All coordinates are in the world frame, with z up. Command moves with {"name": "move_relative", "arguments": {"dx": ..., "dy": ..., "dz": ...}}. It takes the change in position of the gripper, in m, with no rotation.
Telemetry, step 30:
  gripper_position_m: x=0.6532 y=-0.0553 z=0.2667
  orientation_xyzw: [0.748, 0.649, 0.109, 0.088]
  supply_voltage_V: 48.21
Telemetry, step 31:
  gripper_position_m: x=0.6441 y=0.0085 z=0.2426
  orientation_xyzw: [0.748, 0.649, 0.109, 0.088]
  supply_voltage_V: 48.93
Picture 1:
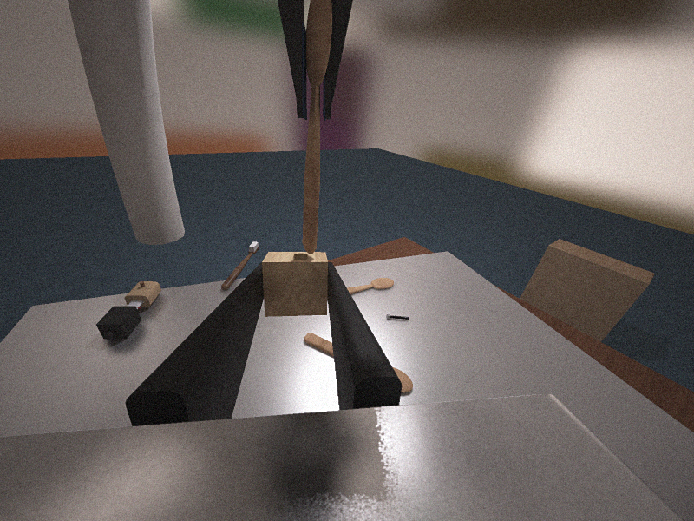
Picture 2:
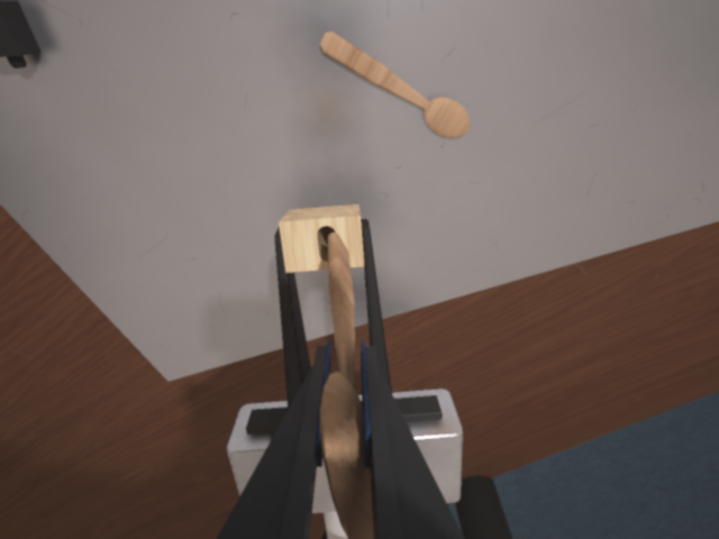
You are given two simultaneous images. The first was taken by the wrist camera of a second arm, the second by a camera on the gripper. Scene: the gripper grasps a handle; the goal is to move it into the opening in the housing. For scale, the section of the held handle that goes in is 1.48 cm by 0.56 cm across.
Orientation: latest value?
[0.748, 0.649, 0.109, 0.088]
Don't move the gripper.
{"name": "move_relative", "arguments": {"dx": 0.0000, "dy": 0.0000, "dz": 0.0000}}
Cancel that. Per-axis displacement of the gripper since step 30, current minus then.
x=-0.0091 y=0.0638 z=-0.0241
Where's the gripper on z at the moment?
0.2426
